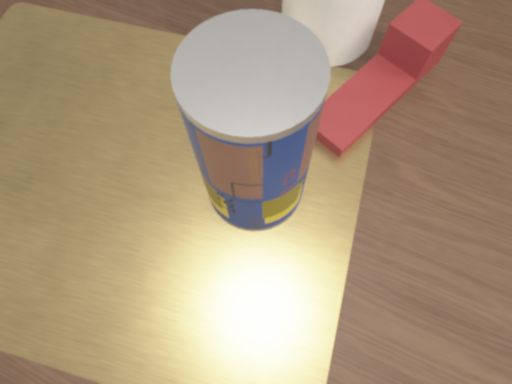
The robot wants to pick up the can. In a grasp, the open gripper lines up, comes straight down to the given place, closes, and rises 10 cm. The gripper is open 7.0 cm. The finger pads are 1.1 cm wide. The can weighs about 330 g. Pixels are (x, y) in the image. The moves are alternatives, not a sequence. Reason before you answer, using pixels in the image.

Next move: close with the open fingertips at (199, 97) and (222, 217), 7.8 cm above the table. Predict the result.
Way in: a finger hits the can at (195, 32).
Answer: A finger hits the can on the way in.

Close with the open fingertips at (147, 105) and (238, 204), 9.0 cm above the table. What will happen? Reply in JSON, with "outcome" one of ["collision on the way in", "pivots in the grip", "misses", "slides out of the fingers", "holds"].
Way in: clear.
The fingers overlap it by 3.2 cm from their tips.
They meet a corner or a slope.
That's too steep for friction to hold.
Answer: {"outcome": "slides out of the fingers"}
